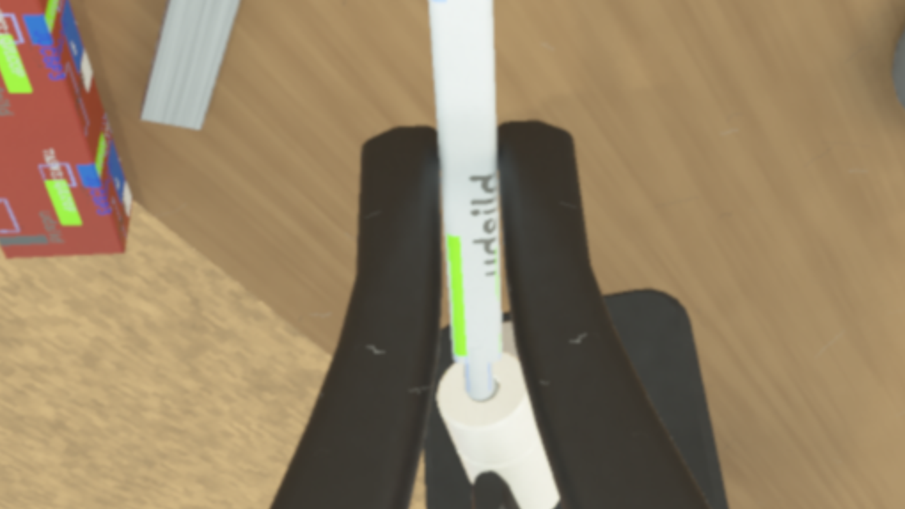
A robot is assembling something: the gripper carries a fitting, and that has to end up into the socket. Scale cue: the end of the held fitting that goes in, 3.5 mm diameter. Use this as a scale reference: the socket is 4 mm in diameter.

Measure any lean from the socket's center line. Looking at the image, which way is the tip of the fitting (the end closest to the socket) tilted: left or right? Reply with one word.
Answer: left
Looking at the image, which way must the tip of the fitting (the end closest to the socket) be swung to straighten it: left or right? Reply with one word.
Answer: right
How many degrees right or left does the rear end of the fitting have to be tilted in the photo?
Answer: 11° left.
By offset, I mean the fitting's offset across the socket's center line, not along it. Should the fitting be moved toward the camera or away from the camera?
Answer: away from the camera
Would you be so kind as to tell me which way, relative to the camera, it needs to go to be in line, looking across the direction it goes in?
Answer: Away from the camera
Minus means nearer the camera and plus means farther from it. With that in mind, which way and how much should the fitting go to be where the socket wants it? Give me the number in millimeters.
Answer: +4 mm
